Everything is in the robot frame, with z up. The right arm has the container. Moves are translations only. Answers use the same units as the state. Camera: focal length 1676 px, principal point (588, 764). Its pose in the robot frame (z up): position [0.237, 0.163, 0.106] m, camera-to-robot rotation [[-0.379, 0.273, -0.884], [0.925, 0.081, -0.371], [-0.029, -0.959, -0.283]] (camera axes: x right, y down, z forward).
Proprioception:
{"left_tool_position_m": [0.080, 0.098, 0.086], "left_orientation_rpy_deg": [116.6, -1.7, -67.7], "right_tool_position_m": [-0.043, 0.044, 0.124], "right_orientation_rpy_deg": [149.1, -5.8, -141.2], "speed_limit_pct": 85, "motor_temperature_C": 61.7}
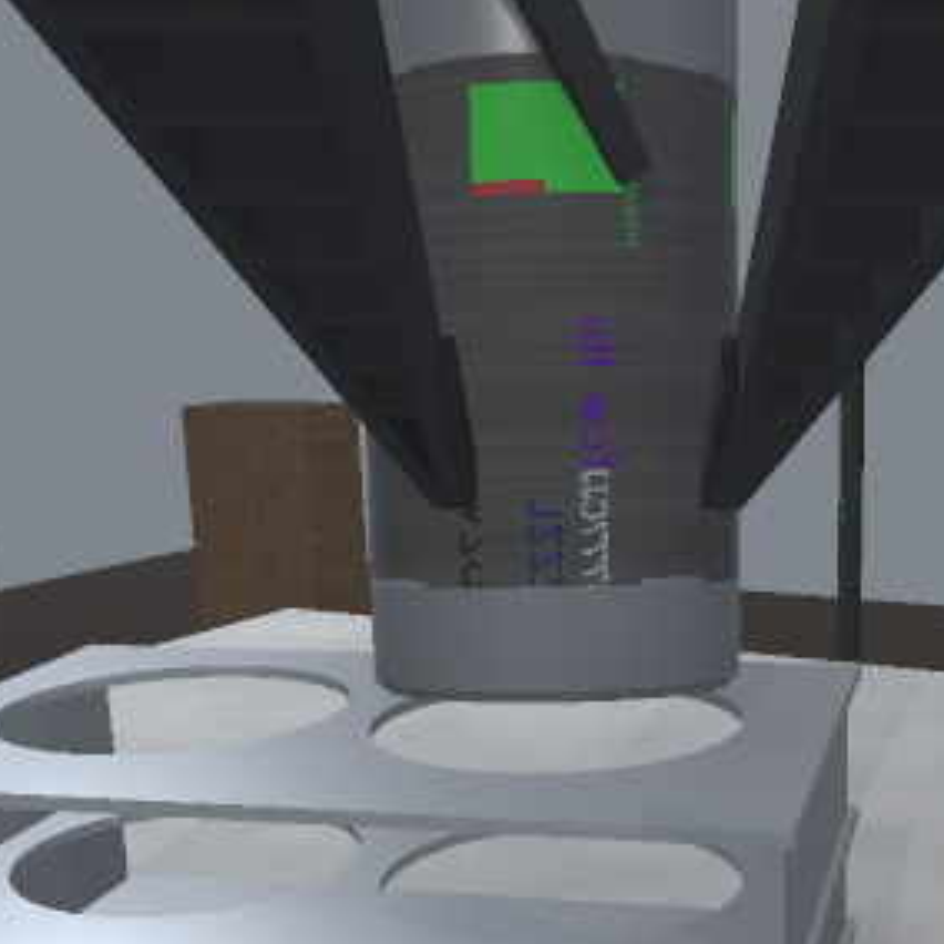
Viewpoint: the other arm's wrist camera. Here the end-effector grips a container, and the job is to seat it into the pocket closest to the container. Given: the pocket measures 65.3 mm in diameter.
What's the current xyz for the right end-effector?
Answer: [-0.043, 0.044, 0.124]
